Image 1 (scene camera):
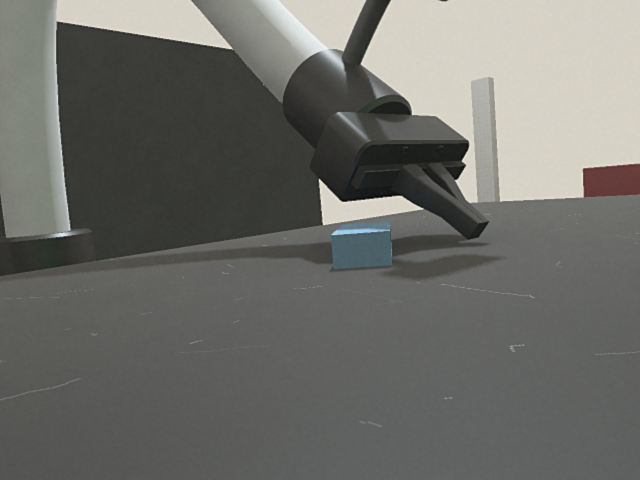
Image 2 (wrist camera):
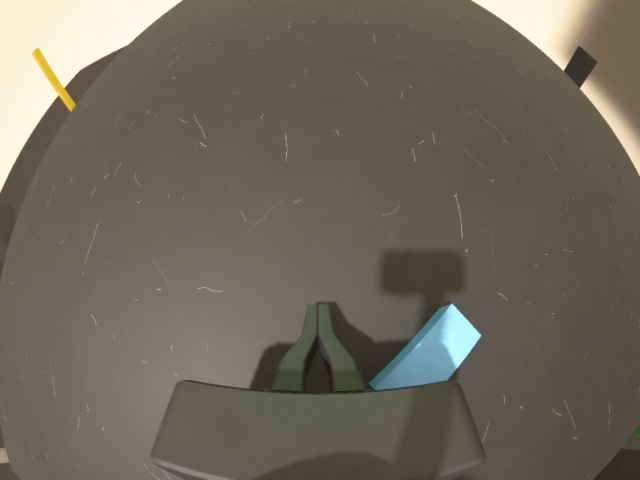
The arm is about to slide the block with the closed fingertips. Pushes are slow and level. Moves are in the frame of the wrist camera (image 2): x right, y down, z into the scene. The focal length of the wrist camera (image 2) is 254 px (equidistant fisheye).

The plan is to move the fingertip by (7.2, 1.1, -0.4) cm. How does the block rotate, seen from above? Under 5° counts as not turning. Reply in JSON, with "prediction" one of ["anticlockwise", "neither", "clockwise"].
{"prediction": "clockwise"}

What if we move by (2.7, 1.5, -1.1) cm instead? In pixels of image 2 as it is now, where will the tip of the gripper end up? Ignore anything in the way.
(370, 345)
